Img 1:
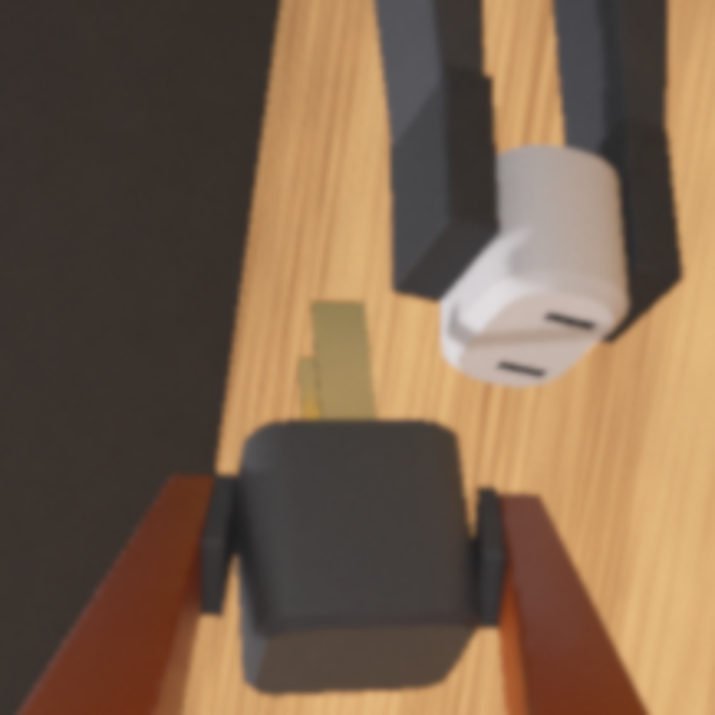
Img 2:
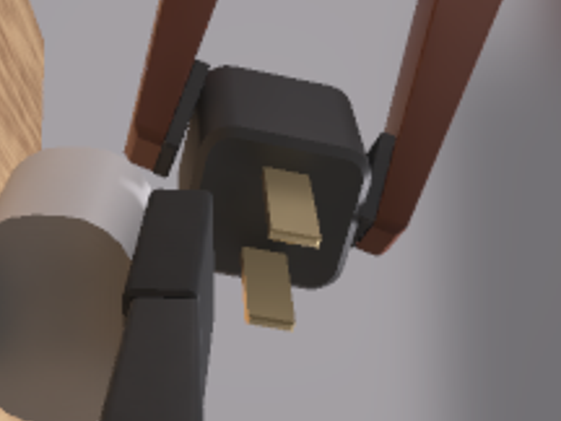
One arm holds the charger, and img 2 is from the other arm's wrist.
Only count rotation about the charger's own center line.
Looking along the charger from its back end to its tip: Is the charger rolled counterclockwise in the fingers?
no
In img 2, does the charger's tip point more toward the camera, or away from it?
toward
